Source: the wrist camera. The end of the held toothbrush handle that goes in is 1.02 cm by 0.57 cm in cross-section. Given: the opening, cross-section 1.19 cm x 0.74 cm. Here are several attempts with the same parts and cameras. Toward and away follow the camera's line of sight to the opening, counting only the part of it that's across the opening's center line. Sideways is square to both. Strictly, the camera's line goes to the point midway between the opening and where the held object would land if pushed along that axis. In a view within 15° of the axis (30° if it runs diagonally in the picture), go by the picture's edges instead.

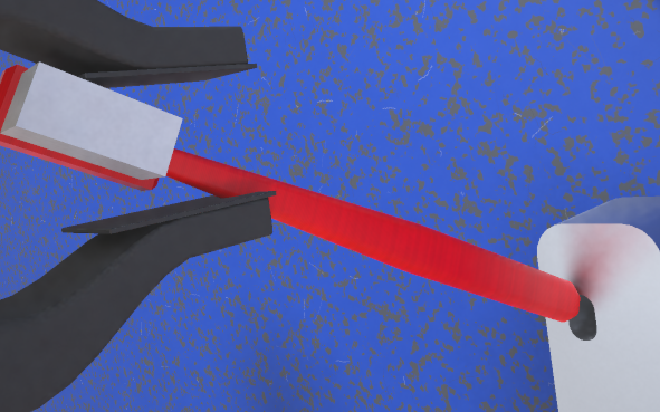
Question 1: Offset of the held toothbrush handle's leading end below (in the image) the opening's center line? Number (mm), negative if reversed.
-4

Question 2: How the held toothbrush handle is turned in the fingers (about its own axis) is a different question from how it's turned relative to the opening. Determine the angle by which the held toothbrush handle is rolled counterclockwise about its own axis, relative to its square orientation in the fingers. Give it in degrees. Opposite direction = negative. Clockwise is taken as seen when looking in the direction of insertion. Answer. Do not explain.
2

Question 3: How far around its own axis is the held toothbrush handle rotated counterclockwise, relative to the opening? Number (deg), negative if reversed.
0
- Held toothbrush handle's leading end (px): x=573, y=304

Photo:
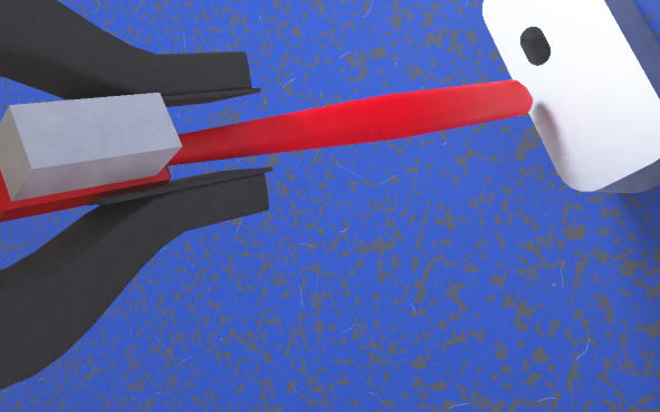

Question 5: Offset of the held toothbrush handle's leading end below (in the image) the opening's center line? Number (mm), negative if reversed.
14

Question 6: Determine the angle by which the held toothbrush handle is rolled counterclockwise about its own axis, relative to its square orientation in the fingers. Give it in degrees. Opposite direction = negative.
25

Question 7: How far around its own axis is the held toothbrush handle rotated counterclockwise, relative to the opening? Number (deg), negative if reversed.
1

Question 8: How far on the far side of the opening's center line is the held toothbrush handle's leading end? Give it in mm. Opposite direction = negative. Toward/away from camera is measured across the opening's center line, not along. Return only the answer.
-6
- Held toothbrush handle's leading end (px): x=525, y=96

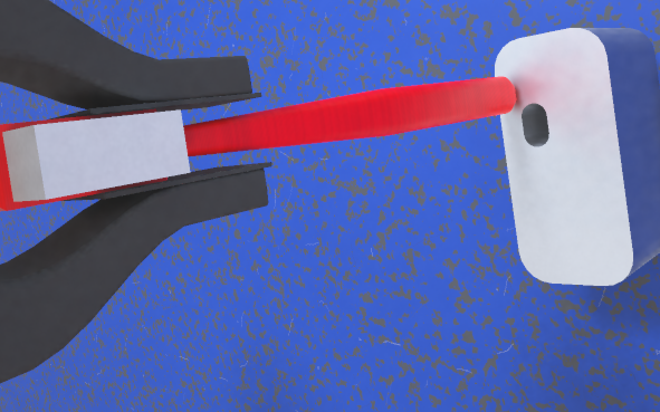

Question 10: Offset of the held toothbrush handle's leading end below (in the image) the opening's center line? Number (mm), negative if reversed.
-10

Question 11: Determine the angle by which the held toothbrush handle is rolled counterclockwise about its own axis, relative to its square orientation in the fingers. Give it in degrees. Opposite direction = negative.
0

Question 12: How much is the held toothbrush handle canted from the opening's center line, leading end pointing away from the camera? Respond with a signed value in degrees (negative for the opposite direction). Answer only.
0

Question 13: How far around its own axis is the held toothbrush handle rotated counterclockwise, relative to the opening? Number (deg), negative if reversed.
0

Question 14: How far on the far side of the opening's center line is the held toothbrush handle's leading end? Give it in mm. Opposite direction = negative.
6
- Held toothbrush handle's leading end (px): x=510, y=94

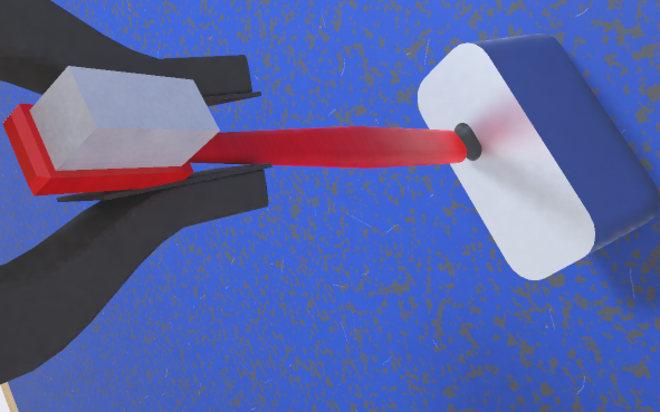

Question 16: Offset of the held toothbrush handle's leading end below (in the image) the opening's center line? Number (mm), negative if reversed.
1

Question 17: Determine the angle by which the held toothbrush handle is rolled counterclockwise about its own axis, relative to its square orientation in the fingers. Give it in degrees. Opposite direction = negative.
29

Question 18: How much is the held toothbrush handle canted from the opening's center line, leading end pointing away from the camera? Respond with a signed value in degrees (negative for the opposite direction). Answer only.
19

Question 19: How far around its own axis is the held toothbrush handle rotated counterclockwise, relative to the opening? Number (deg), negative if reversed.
2

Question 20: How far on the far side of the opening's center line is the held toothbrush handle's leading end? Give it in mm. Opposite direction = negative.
2
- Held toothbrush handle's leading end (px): x=458, y=146

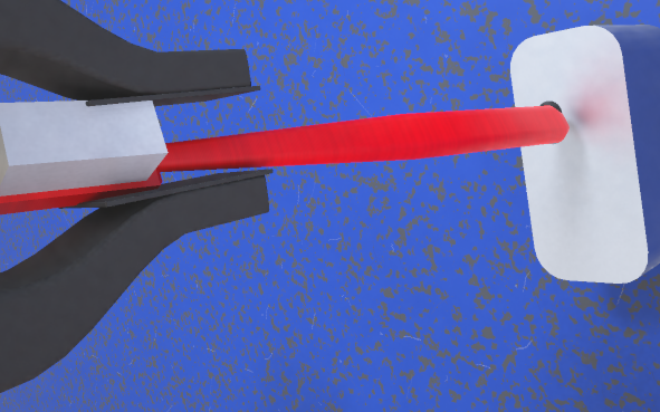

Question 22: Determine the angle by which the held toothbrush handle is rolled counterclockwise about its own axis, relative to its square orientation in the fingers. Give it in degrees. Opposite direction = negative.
25

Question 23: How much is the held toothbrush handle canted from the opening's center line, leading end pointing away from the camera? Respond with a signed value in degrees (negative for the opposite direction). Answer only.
-5

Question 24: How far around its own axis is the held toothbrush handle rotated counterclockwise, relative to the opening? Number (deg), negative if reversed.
25

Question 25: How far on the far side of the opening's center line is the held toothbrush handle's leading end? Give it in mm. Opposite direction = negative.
-5
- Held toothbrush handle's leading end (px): x=561, y=123

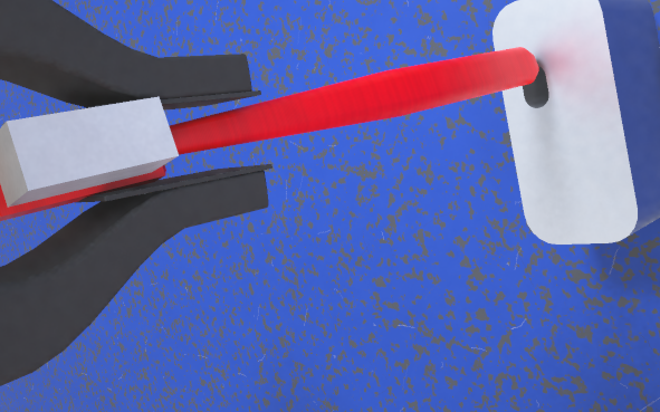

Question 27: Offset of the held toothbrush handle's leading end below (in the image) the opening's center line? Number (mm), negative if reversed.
-6

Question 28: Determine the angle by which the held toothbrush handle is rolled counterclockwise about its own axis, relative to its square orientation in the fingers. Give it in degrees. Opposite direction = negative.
13

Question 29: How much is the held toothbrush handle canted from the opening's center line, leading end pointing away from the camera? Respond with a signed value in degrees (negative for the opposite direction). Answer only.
-3

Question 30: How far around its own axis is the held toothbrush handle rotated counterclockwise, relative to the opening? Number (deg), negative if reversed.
10

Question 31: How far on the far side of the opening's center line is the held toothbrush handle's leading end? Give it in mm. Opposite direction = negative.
-1
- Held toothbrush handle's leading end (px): x=531, y=64
